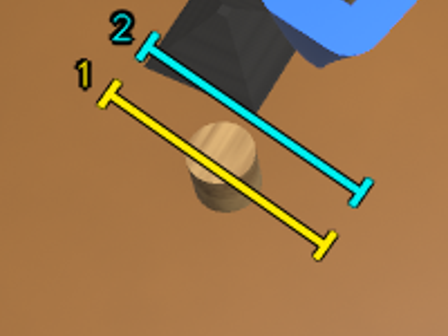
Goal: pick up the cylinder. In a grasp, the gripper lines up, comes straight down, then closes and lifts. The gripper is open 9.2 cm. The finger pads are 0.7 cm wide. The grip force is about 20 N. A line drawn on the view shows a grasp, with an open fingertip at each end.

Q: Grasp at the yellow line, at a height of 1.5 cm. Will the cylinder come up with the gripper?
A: Yes
